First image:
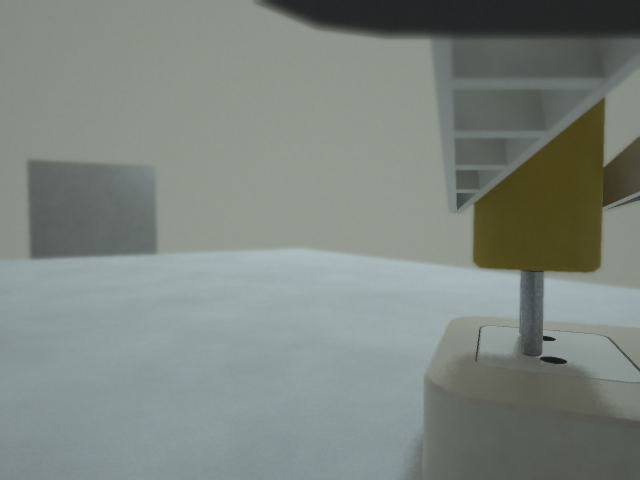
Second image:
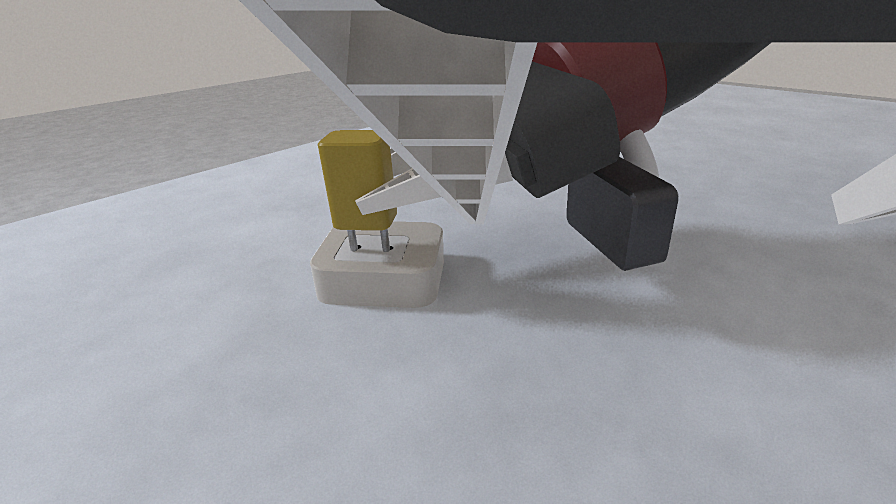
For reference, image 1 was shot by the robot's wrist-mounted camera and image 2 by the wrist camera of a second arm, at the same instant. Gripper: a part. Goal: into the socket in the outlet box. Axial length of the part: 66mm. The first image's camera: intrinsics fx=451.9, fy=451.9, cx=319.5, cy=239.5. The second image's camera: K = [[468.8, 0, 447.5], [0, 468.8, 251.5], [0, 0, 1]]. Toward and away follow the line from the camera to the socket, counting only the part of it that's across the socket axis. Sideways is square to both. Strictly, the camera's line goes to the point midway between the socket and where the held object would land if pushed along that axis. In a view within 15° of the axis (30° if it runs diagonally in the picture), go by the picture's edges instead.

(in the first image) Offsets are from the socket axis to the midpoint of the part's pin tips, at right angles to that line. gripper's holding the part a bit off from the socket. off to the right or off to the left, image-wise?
to the left
